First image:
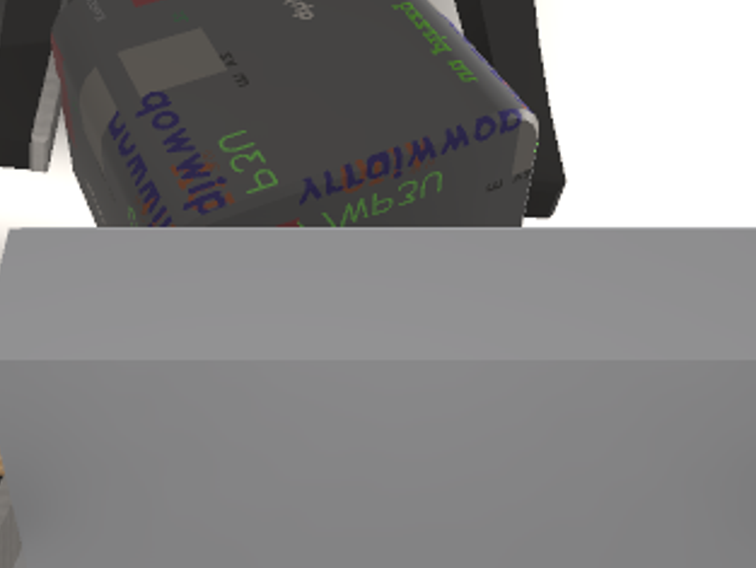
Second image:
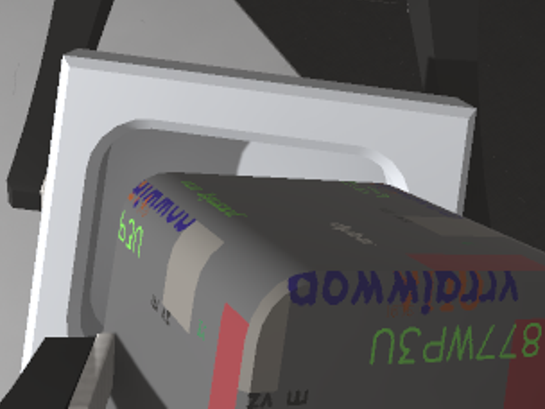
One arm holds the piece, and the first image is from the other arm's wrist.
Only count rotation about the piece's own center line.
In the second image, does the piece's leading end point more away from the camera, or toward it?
Away
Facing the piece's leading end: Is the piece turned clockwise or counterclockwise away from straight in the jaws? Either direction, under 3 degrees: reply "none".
Counterclockwise
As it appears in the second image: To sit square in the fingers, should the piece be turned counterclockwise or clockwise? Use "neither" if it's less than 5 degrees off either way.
Counterclockwise
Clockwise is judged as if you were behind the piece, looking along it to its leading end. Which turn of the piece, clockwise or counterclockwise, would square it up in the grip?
Counterclockwise
